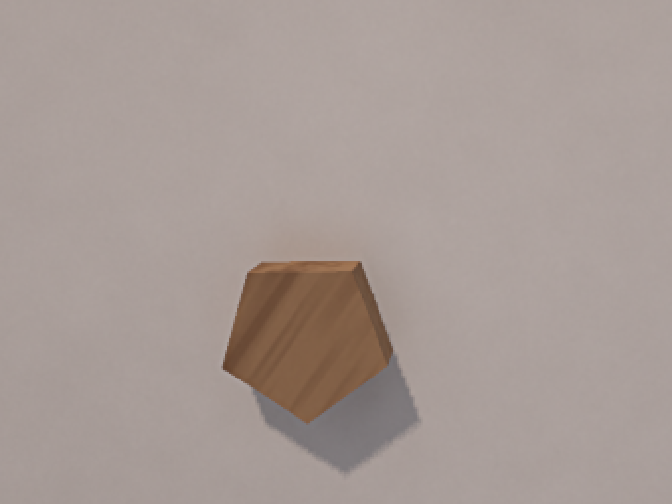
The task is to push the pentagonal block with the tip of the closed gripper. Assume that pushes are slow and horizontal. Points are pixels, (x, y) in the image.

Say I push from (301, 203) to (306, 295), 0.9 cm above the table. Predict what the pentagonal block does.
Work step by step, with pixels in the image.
In the image, it goes mostly down.
The center of mass is at (308, 333).
The push's line passes through the center of mass.
Pushing down, through the center of mass, slides it with almost no turn.
Answer: It slides along with almost no turn.
